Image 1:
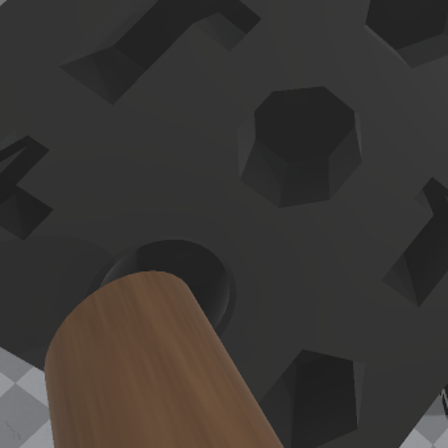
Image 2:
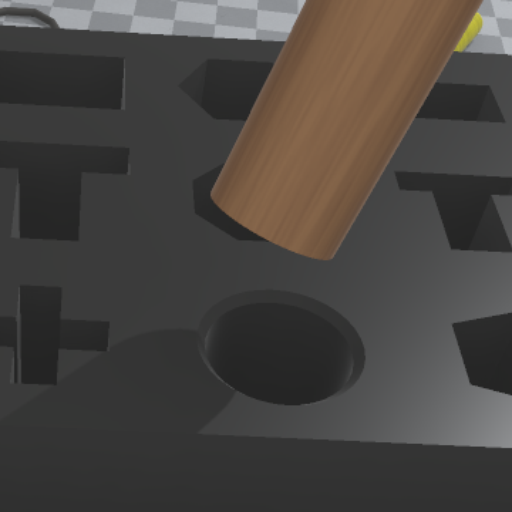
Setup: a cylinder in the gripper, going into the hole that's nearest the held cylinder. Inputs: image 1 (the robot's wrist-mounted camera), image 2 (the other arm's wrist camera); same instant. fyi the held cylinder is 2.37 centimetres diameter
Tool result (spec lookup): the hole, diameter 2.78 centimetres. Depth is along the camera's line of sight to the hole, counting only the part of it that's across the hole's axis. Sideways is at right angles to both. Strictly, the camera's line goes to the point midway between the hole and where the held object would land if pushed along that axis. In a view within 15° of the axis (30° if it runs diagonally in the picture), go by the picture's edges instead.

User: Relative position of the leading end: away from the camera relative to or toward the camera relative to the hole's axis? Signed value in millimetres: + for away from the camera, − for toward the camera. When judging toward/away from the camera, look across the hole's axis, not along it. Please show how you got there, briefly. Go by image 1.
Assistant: Image 1: leading end at (125, 337), hole at (162, 304)
Image 2: leading end at (272, 223), hole at (280, 344)
Let g be the gap along the axis, d the offset away from image 1's camera, and s the offset to the right in image 1
s ≈ -3.5 mm
In image 1 it looks 6.2 mm out along the axis: 0.54 g + 0.84 d + 0.02 s = 6.2
In image 2 it looks 19.4 mm out along the axis: 0.76 g - 0.56 d + 0.35 s = 19.4
Solving: g = 22.1 mm, d = -6.8 mm
Final answer: -6.8
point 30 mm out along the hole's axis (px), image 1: (110, 411)
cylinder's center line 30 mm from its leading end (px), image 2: (366, 49)
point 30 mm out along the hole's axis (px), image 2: (316, 206)
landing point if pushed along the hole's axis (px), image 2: (250, 323)
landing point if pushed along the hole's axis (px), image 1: (161, 270)
